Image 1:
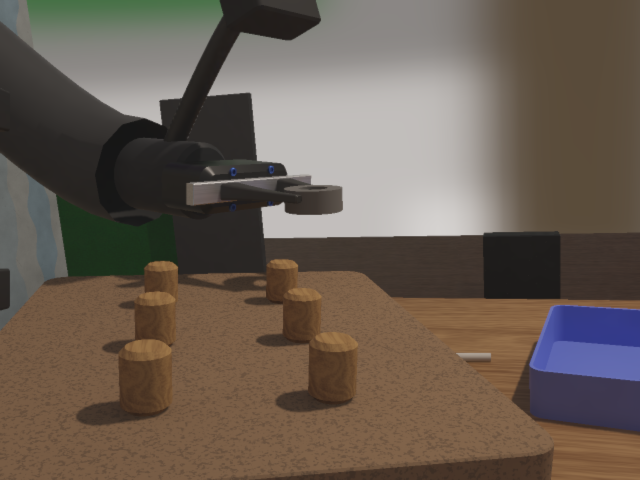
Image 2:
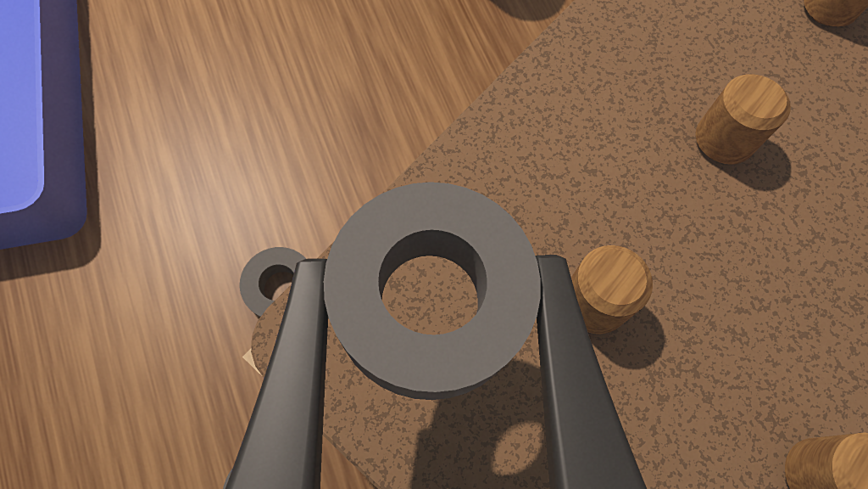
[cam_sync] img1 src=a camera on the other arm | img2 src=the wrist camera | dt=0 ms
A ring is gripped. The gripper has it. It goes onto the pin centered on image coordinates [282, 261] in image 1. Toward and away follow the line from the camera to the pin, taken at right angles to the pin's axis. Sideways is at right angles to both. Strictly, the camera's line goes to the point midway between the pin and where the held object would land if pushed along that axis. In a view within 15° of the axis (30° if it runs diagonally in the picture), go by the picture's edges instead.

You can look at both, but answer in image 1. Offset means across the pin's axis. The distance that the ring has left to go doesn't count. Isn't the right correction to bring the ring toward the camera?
Yes
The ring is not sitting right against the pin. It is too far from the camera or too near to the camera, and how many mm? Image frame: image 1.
Too far from the camera, by 38.7 mm.
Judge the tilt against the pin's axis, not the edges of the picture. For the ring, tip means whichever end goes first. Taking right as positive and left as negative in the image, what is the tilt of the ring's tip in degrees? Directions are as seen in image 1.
3°
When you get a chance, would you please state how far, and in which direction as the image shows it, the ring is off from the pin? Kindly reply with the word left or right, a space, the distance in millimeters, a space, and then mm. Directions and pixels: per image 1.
right 16.6 mm
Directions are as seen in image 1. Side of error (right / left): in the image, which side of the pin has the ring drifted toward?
Right
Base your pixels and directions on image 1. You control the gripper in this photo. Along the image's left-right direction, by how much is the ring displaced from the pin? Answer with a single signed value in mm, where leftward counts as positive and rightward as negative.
-16.6 mm
